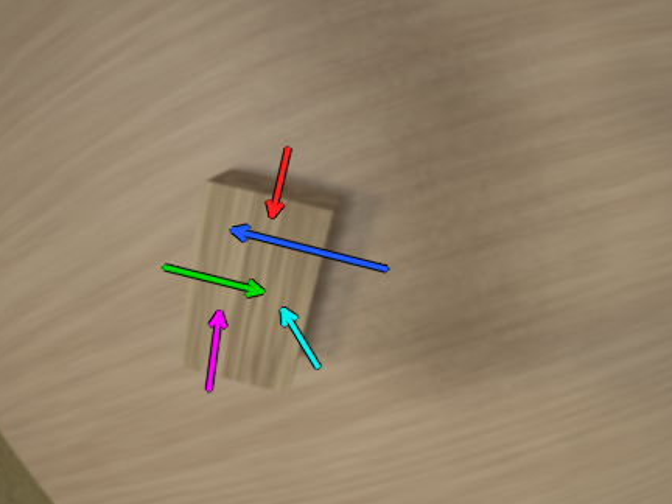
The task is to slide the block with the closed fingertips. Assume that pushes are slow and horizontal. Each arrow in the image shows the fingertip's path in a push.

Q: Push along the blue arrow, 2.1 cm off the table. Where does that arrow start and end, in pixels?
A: From (385, 268) to (233, 230)

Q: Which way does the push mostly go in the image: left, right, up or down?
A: left

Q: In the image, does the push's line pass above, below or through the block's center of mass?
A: Above it

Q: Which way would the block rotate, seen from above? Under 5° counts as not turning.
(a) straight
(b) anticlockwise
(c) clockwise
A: b
